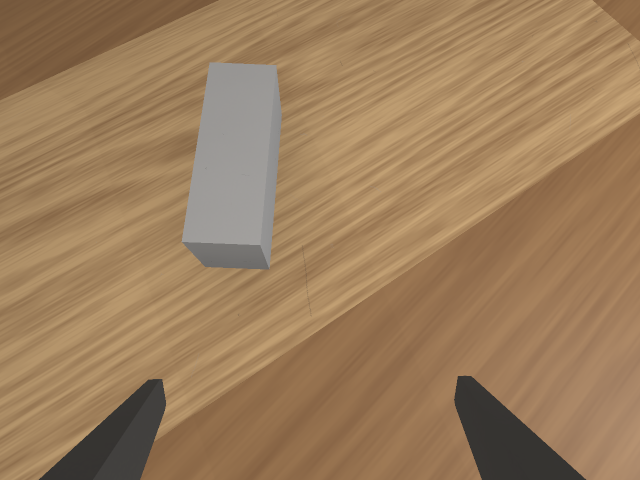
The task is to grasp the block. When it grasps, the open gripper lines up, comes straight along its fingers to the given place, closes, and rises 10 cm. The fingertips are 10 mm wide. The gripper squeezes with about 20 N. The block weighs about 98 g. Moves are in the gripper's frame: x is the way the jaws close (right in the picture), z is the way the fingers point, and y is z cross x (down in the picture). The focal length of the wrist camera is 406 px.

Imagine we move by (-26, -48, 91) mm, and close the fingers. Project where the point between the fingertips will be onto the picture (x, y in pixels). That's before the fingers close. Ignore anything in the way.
(251, 155)

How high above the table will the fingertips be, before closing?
38 mm

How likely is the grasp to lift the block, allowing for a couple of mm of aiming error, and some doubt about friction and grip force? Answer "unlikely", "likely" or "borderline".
likely
